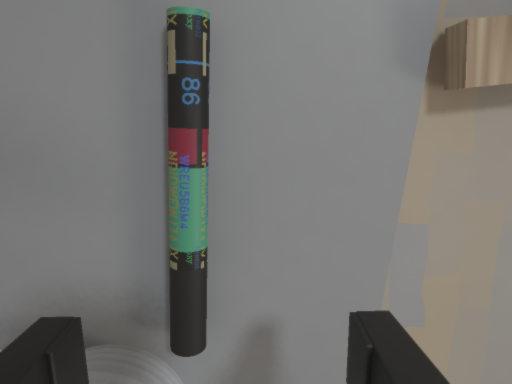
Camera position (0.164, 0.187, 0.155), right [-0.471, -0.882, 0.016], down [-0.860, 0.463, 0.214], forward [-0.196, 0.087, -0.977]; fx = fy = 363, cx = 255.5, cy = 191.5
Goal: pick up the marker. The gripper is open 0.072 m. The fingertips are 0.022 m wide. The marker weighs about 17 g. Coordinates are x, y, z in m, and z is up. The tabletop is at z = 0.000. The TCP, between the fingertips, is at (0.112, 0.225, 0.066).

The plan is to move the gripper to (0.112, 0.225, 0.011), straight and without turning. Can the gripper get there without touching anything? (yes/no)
yes

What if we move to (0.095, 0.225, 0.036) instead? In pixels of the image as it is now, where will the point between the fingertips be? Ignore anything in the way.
(246, 331)

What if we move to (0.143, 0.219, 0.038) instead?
(194, 213)
